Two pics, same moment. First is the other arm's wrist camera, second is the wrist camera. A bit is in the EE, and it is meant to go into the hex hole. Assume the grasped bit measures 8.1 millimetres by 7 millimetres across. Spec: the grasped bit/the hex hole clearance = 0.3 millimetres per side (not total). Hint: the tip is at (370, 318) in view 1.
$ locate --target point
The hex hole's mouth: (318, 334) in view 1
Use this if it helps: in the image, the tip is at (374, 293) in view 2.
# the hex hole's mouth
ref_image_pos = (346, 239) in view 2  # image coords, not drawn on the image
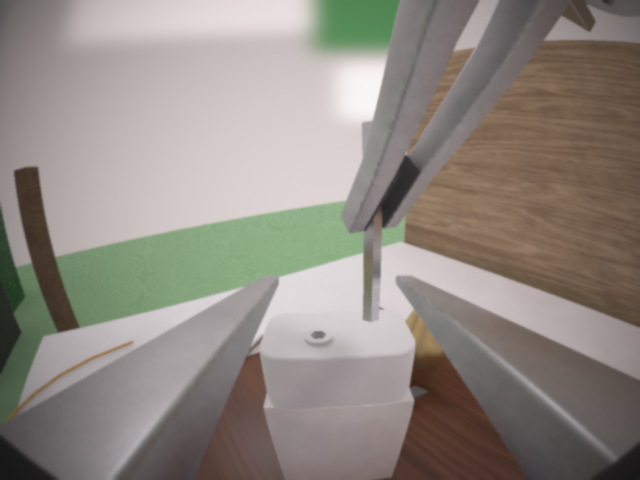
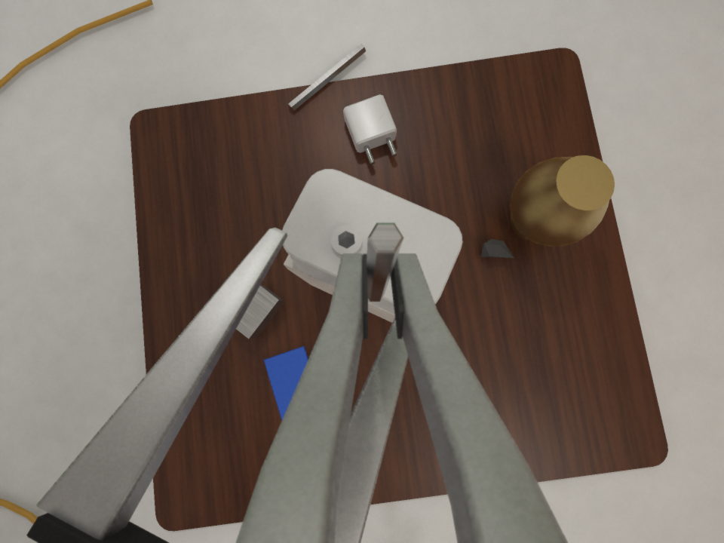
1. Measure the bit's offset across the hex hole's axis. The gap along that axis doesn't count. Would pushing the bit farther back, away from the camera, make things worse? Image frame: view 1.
No

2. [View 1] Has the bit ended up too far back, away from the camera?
No

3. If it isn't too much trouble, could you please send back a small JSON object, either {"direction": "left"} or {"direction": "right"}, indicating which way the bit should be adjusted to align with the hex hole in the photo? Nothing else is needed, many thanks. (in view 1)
{"direction": "left"}

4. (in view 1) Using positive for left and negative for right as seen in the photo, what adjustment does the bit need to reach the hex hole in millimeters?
+25 mm

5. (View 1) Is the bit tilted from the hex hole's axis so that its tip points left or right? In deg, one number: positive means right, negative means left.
0

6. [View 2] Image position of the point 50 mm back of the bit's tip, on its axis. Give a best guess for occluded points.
(379, 267)

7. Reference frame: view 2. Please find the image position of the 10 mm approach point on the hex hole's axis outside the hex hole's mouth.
(345, 233)

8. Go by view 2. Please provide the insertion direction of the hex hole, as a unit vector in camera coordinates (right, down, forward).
[0.00, 0.20, 0.98]

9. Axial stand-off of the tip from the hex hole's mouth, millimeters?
21 mm

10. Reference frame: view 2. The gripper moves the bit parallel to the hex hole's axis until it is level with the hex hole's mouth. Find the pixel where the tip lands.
(373, 300)

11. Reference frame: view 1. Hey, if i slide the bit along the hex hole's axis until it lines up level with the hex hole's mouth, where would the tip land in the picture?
(368, 355)
